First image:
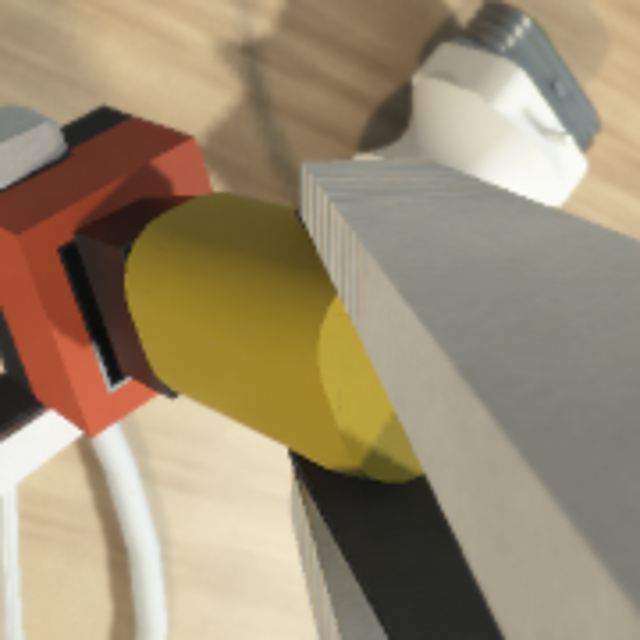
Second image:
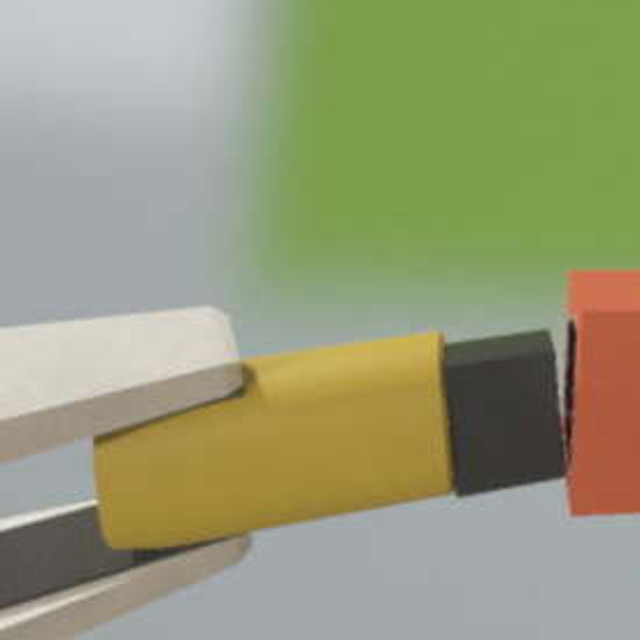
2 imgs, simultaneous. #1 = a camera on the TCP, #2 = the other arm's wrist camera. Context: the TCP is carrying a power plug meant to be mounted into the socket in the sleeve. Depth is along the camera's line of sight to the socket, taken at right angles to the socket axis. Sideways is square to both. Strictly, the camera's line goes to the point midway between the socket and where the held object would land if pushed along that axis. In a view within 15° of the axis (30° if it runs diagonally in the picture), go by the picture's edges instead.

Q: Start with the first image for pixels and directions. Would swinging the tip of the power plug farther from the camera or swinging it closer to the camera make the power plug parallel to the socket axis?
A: closer
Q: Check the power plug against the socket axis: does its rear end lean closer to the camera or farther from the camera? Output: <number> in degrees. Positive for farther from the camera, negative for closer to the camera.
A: -7
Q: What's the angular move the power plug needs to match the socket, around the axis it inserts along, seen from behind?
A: 3 degrees counterclockwise
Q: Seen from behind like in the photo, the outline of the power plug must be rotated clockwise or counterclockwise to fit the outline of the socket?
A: counterclockwise
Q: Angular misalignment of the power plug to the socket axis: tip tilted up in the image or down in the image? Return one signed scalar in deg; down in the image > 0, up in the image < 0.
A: 3
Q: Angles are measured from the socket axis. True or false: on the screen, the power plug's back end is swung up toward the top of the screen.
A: True
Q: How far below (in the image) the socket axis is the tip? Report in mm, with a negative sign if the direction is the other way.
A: -2
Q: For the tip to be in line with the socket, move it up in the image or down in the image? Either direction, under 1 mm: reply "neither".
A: down
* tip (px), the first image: [154, 272]
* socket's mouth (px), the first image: [144, 284]
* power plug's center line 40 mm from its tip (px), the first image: [331, 336]
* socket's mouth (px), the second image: [569, 383]
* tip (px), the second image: [555, 392]
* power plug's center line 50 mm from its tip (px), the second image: [146, 460]
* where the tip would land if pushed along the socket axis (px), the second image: [568, 392]
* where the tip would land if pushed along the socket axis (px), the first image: [146, 268]
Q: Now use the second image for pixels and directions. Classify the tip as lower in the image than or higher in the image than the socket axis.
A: lower
